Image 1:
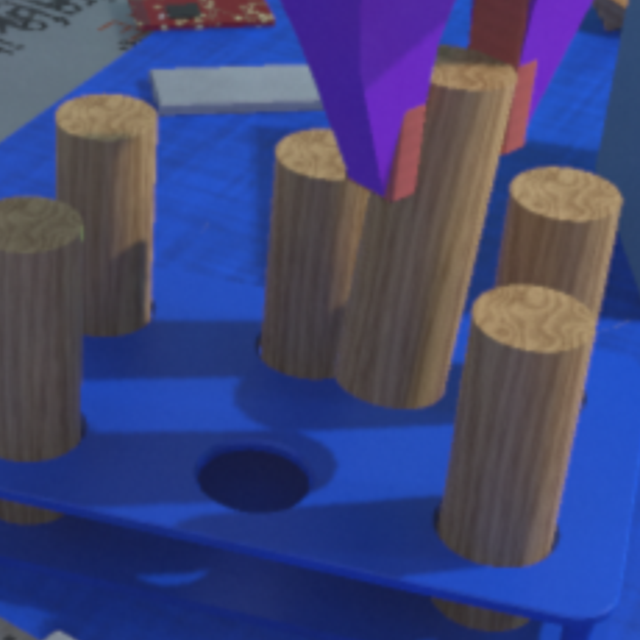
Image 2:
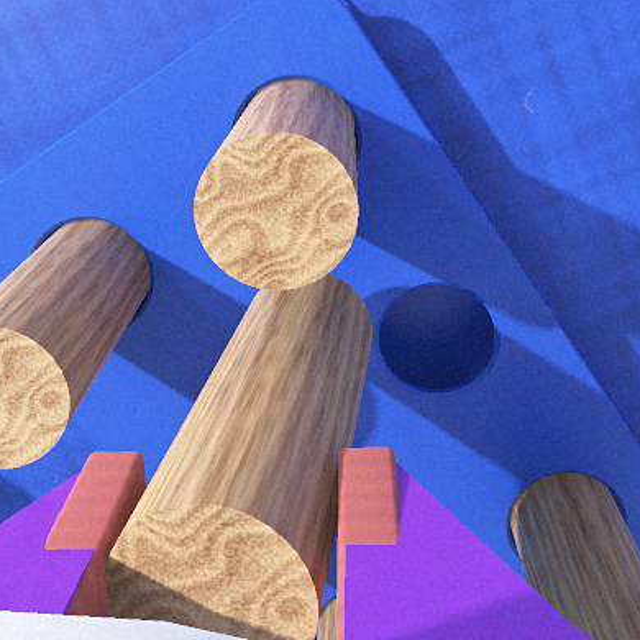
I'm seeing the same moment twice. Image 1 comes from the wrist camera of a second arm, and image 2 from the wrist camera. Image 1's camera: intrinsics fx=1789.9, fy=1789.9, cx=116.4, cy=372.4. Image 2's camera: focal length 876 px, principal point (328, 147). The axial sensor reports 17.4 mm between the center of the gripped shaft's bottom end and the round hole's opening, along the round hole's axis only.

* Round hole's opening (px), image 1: (254, 474)
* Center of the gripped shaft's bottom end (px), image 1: (388, 379)
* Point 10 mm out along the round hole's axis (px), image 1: (257, 429)
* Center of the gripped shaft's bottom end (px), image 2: (309, 330)
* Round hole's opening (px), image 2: (437, 341)
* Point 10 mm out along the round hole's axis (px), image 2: (443, 367)
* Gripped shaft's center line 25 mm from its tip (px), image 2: (279, 411)
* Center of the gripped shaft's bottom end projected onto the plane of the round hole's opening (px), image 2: (313, 288)
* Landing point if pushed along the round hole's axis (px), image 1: (378, 457)

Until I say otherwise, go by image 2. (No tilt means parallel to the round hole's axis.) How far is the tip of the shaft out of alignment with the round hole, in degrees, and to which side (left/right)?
6.3 degrees, right

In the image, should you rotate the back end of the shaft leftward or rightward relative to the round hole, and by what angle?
Rightward, 6.3°

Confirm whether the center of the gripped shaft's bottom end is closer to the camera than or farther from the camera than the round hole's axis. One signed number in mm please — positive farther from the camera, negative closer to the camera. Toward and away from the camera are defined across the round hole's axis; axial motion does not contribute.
-11.5

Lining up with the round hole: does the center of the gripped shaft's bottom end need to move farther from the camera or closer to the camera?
Farther

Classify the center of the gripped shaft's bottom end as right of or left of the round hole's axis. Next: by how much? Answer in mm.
20.6 mm left

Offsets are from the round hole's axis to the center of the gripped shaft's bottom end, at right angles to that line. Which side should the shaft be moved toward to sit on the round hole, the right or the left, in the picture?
right

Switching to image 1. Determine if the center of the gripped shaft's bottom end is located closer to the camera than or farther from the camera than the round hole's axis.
Farther

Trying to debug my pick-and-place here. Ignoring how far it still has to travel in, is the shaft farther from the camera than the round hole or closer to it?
Farther
